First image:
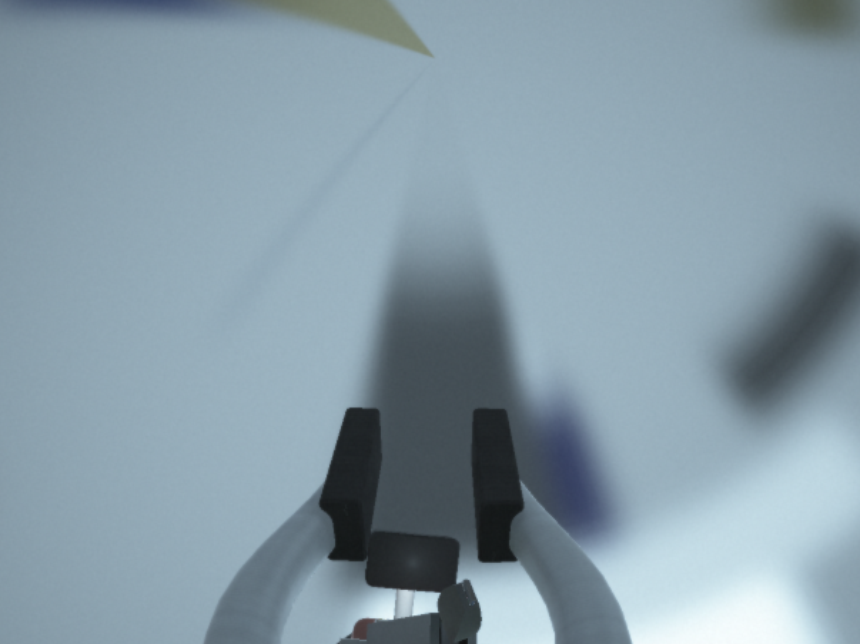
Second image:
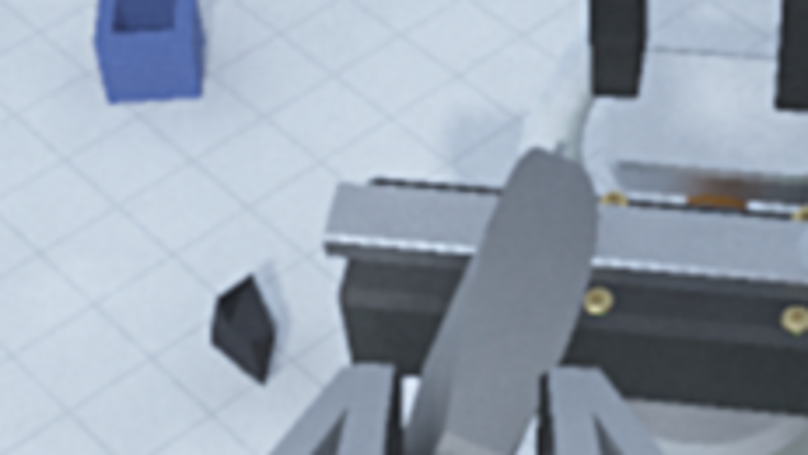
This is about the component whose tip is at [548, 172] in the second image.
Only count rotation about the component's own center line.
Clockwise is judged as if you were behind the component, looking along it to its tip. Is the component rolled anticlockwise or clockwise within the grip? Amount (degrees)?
21 deg clockwise
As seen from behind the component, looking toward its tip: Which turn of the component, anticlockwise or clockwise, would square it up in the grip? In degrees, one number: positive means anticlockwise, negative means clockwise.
21
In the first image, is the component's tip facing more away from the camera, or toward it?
toward
